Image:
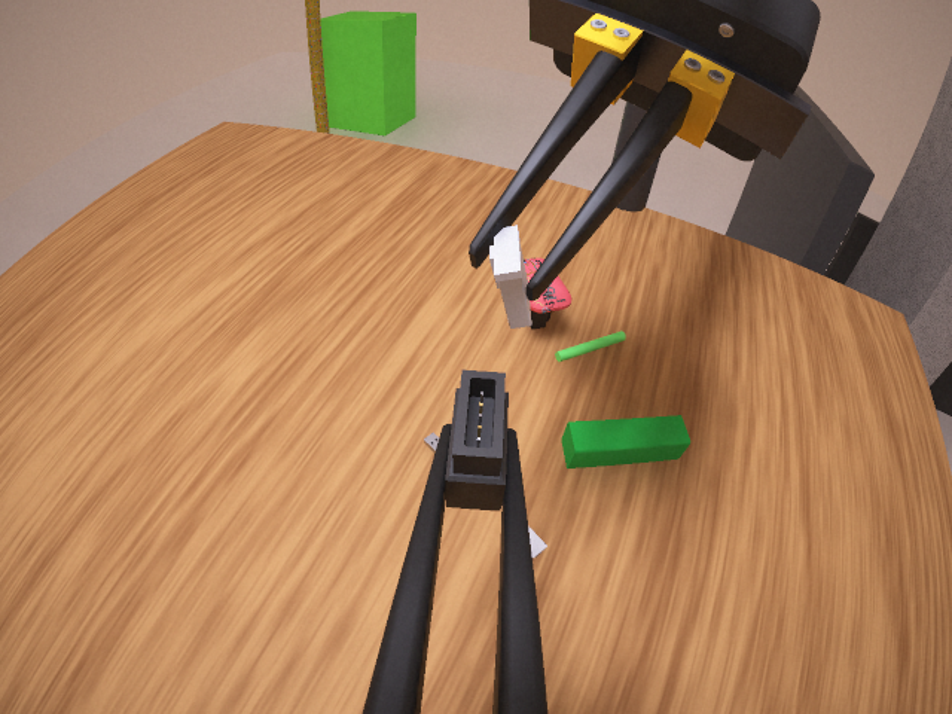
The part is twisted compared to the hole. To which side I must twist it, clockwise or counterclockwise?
Clockwise
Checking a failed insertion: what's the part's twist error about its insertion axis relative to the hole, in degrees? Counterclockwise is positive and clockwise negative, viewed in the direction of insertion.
2°
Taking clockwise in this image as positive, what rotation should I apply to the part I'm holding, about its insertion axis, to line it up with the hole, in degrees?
+2°
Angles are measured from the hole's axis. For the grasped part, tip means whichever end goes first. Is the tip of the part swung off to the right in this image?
Yes.
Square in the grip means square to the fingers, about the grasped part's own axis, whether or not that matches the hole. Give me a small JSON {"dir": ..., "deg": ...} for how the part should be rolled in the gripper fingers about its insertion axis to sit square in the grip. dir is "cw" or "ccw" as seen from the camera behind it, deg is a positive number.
{"dir": "cw", "deg": 34}
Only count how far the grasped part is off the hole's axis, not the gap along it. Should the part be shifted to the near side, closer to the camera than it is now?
Yes
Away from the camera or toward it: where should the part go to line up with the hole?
Toward it
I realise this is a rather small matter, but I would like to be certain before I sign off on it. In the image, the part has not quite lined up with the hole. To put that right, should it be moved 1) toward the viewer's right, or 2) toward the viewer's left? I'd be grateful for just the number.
2
